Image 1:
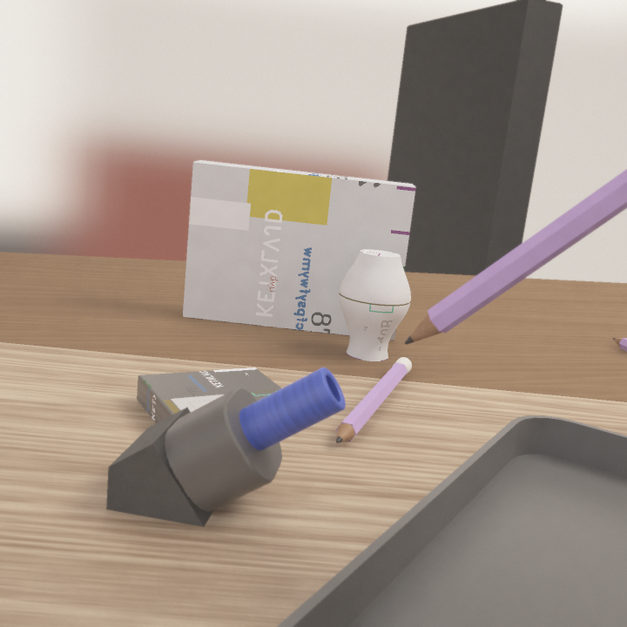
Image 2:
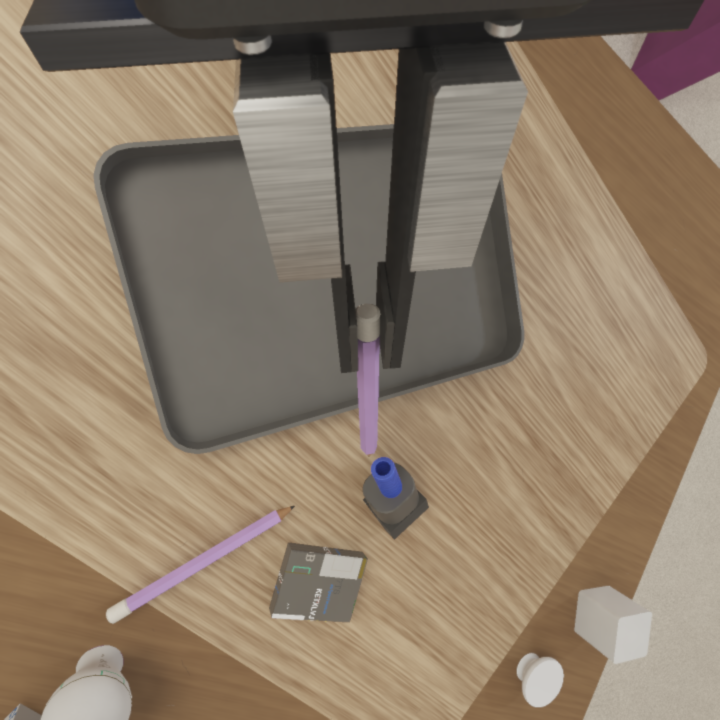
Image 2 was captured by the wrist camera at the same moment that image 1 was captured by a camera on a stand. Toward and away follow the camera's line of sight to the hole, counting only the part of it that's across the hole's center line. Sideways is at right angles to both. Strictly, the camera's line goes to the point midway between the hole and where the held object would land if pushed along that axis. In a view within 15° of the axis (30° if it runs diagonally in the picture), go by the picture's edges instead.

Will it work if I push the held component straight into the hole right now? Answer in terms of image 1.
Not yet. Swing the held component's rear end 7° toward the bottom of the picture and 9° further from the camera, pivoting on its leading end. Move the held component 2.1 mm toward the bottom of the picture and 4.2 mm nearer to the camera. Then slide it straight in.
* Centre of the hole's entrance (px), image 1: (334, 387)
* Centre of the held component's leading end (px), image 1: (405, 343)
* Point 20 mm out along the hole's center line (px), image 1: (394, 357)
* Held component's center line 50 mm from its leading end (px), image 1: (552, 240)
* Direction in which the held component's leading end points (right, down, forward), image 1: [-0.74, 0.56, 0.37]
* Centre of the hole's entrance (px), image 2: (382, 467)
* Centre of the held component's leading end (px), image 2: (369, 456)
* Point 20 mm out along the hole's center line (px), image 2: (375, 452)
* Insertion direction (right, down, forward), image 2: [0.22, 0.60, 0.77]
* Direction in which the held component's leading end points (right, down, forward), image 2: [0.02, 0.57, 0.82]
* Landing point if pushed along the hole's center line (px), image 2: (377, 474)
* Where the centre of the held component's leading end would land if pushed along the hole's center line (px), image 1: (334, 379)
